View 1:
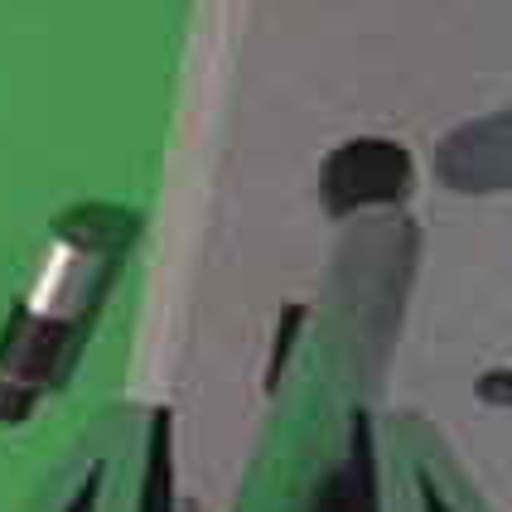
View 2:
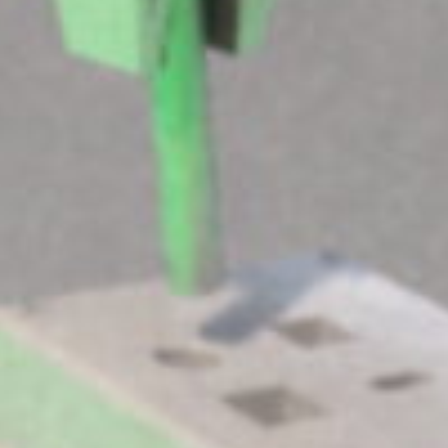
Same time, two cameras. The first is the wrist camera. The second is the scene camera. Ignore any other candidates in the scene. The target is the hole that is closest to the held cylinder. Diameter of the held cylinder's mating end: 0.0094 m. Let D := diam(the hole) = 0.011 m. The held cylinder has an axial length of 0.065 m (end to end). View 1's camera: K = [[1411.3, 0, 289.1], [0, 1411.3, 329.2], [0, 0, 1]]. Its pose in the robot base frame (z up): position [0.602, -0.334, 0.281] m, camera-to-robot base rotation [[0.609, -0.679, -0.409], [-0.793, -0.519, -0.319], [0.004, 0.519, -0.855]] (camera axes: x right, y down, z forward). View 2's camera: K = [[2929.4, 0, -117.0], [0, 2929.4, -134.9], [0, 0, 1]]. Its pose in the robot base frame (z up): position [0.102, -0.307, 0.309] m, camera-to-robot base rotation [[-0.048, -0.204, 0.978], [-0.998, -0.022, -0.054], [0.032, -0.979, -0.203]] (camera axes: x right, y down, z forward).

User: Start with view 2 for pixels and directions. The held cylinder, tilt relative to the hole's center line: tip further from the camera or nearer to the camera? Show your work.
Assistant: If it were straight, the held cylinder would be seen about 70° from end-on
It's seen about 60° from end-on
Its back end leans 70 - 60 = 10° nearer to the camera, so its tip points further from the camera
Answer: further

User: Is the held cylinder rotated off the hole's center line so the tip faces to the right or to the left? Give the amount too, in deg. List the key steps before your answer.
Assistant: Tip at [197, 283]
30 mm back along its center line: [182, 118]
If it were straight, that would be at [207, 106]
The difference has a component of 23.8 px to the left
At about 6.27 px/mm, that's 23.8 / 6.27 = 3.8 mm
Its back end leans asin(3.8 / 30) = 7° that way, so its tip points to the right
Answer: 7° right

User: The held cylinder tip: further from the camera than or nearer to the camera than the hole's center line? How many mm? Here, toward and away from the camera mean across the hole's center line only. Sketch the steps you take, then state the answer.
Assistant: View 2: tip at [197, 283], hole at [188, 354]
View 1: tip at [381, 240], hole at [371, 185]
Let g be the gap along the axis, d the offset away from view 2's camera, and s the offset to the right in view 2
s ≈ 0.7 mm
In view 2 it looks 11.6 mm out along the axis: 0.93 g + 0.36 d = 11.6
In view 1 it looks 0.2 mm across the axis (right is positive): 0.82 d + 0.57 s = 0.2
Solving: g = 12.6 mm, d = -0.2 mm
Answer: 0.2 mm nearer
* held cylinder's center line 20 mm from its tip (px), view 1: [347, 340]
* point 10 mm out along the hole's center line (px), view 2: [192, 296]
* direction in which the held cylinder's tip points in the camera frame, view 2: [0.12, 0.93, 0.36]
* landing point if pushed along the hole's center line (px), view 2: [193, 355]
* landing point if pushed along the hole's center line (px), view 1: [374, 190]
